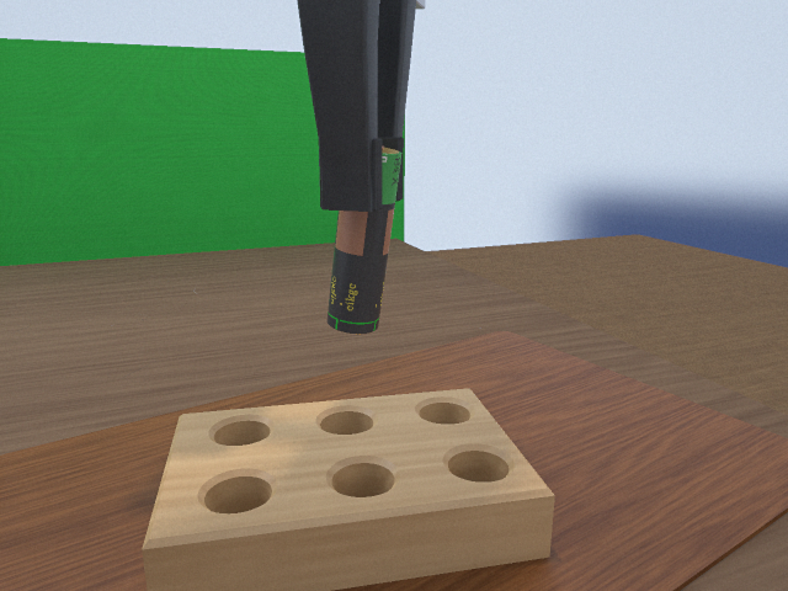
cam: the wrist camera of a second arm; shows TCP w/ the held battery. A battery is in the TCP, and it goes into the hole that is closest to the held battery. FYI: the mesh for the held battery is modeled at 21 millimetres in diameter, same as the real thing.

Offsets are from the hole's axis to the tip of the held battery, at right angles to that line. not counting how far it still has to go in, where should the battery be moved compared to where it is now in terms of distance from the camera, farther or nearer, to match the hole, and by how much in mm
farther, 5.1 mm
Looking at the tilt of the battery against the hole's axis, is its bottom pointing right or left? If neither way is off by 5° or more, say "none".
Left
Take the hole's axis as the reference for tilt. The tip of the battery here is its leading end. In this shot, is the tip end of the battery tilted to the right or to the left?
It's tilted to the left.
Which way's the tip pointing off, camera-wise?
Away from the camera.
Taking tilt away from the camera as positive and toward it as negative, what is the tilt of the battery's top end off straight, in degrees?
-5°
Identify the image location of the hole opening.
[346, 419]
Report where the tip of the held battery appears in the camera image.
[352, 323]
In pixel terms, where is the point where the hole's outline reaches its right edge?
[373, 418]
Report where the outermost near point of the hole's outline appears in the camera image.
[347, 432]
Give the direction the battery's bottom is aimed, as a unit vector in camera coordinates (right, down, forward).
[-0.13, 0.93, 0.34]
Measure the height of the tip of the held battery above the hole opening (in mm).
45.2 mm
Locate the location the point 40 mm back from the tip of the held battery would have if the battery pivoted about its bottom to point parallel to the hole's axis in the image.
[351, 225]
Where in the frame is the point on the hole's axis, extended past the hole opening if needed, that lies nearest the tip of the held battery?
[344, 320]
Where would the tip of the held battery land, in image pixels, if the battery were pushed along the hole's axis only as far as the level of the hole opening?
[354, 424]
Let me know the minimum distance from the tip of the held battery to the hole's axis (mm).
6.0 mm
